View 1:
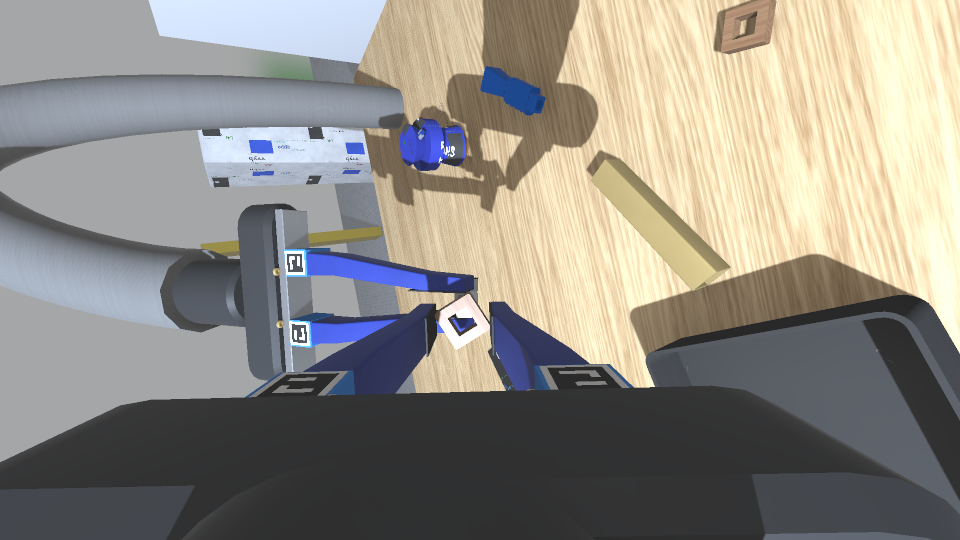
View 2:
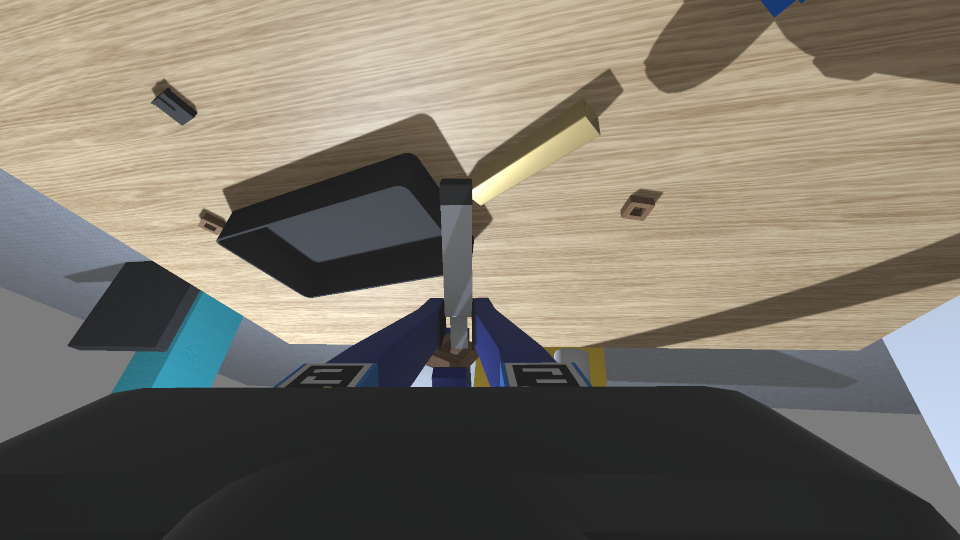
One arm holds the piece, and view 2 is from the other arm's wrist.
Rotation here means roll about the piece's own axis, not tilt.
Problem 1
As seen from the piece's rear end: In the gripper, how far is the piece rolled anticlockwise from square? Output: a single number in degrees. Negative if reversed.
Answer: 31
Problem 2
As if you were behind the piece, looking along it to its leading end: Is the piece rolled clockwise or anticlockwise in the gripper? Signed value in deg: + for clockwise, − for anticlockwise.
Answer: -31
